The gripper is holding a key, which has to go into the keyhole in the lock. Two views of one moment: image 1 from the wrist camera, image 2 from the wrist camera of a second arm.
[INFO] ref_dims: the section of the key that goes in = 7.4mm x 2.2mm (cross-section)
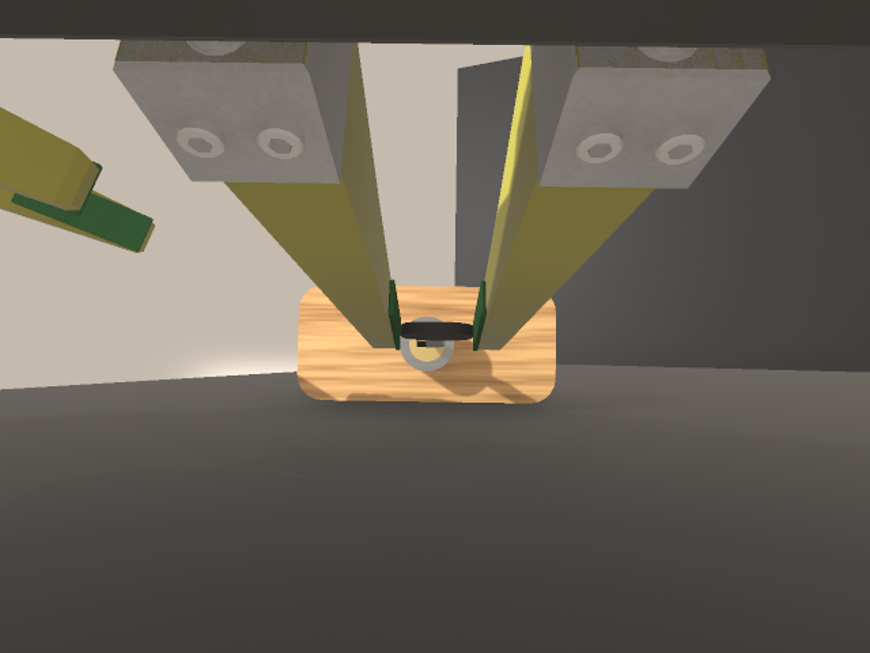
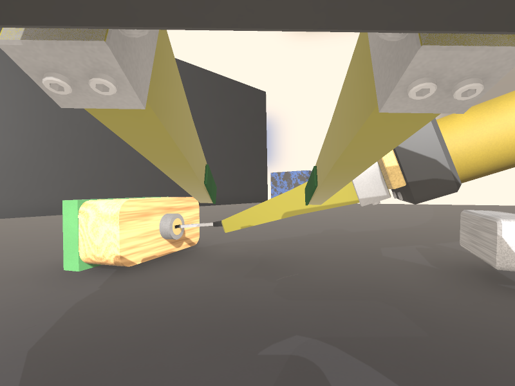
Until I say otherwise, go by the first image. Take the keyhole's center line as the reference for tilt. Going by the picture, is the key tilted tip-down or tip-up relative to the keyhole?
tip-down
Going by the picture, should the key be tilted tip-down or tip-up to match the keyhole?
tip-up
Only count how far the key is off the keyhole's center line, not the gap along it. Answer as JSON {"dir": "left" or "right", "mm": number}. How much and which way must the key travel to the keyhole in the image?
{"dir": "left", "mm": 4}
